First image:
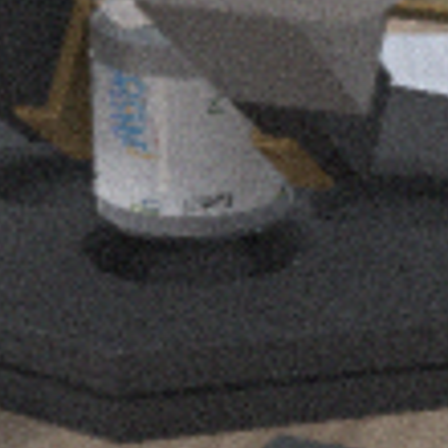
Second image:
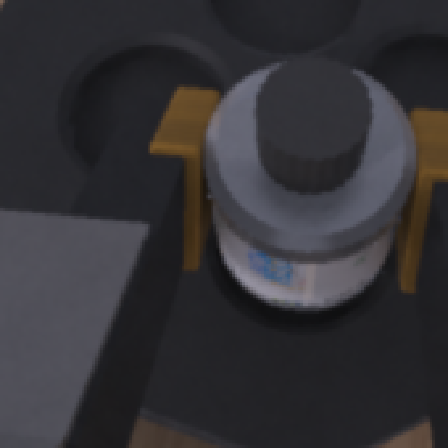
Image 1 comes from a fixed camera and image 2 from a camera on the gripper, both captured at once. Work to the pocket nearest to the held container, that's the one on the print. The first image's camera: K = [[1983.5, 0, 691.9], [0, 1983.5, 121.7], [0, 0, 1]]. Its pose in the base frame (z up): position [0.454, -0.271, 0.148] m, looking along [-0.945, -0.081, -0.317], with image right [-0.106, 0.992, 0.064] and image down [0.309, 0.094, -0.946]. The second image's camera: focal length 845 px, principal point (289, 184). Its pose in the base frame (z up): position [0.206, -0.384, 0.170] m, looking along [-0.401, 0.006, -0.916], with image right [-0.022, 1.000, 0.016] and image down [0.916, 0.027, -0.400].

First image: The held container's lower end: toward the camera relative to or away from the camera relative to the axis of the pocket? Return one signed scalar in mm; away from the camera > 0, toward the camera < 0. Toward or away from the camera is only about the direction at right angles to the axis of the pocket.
-0.5

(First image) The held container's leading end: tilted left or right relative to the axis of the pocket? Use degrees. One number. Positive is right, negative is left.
0
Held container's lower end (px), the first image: (196, 210)
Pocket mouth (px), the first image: (196, 243)
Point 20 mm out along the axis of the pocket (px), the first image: (194, 132)
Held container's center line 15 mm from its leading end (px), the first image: (194, 127)
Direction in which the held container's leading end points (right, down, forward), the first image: [-0.06, 0.94, 0.32]
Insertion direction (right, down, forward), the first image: [-0.06, 0.95, 0.32]
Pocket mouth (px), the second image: (302, 238)
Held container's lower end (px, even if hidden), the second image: (304, 229)
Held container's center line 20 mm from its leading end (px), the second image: (307, 187)
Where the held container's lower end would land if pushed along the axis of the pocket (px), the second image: (303, 240)
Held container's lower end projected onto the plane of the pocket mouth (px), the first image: (197, 244)

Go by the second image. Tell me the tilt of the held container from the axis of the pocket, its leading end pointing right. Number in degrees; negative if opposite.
0
